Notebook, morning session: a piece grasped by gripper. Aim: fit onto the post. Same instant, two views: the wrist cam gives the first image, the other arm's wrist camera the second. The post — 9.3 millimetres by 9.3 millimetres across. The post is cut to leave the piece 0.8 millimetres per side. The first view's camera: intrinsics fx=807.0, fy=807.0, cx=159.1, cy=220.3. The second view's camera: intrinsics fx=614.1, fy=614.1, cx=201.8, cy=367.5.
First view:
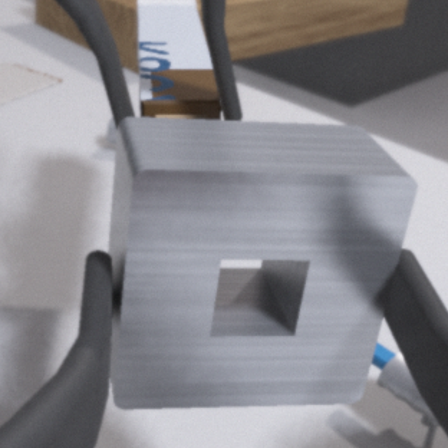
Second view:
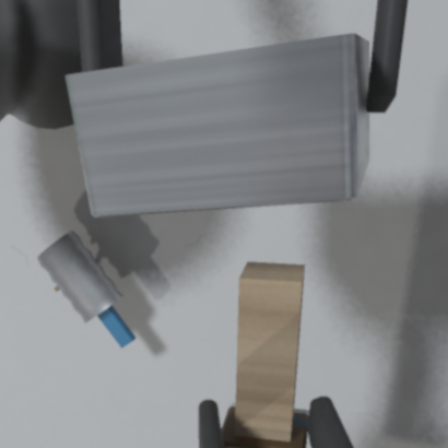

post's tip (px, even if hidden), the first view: [189, 206]
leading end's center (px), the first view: [228, 233]
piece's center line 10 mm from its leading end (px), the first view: [246, 270]
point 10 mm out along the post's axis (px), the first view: [193, 238]
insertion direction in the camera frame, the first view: [-0.03, -0.47, 0.88]
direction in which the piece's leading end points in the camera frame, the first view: [-0.15, -0.46, 0.87]
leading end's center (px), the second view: [244, 186]
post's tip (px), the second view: [273, 271]
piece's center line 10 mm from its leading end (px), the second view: [237, 110]
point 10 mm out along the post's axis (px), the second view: [276, 205]
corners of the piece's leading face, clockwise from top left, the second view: [87, 218], [172, 176], [370, 159], [356, 200]
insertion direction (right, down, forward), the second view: [0.00, 0.90, 0.43]
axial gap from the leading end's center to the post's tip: 13 mm
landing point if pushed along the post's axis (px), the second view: [241, 273]
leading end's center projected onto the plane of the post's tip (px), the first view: [220, 192]
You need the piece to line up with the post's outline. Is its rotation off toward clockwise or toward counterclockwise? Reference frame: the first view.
It's off toward clockwise.
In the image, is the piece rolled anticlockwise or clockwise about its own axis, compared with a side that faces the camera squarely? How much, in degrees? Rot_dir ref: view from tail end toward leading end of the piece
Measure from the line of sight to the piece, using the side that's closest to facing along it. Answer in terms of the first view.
29.4° clockwise
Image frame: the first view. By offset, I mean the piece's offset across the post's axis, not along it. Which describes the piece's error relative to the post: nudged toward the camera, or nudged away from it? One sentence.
It's nudged toward the camera.
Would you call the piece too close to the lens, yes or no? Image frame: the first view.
Yes
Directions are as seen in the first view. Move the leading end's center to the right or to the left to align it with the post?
left
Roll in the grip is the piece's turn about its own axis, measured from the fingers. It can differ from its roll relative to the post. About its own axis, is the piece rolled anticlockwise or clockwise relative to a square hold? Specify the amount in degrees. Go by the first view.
4.9° clockwise
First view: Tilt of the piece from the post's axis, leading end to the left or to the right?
left
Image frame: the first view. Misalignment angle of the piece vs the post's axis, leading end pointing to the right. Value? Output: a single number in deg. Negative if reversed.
-6.8
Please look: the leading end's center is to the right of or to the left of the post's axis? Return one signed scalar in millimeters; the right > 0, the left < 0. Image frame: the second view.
-5
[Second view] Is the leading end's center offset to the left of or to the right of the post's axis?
left
